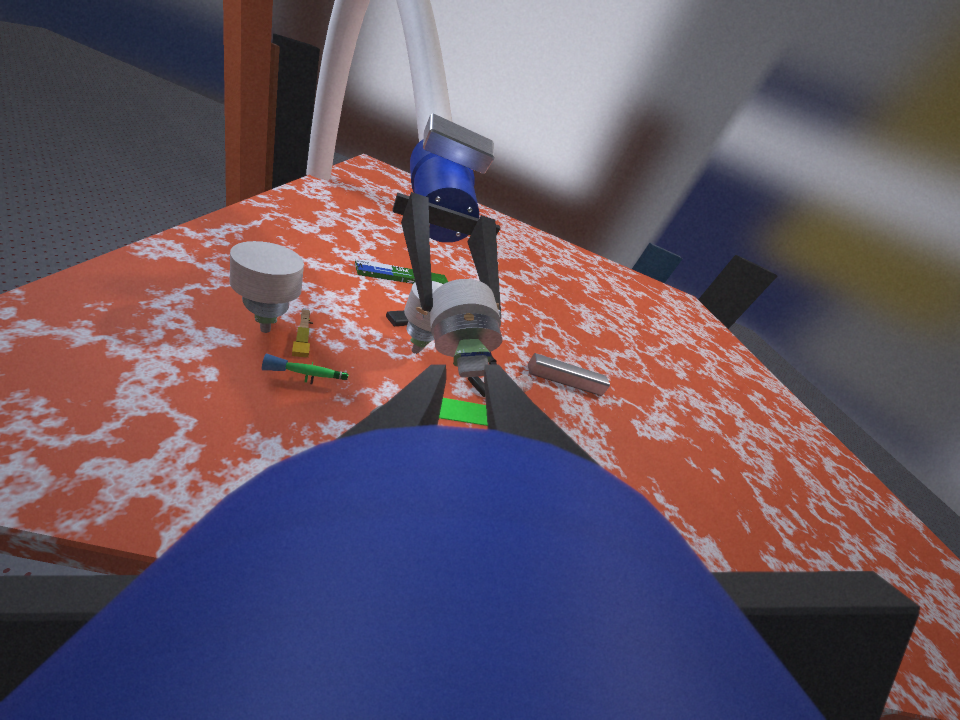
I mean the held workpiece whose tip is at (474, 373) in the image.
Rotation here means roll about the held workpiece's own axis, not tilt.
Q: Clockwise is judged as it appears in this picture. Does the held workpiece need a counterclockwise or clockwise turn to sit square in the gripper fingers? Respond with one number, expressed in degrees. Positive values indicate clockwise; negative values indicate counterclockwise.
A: 19
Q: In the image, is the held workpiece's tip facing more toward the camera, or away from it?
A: Toward
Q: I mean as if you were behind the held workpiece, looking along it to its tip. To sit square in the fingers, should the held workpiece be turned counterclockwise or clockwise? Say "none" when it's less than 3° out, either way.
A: Counterclockwise
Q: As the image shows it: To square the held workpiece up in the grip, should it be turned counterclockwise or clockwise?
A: Clockwise
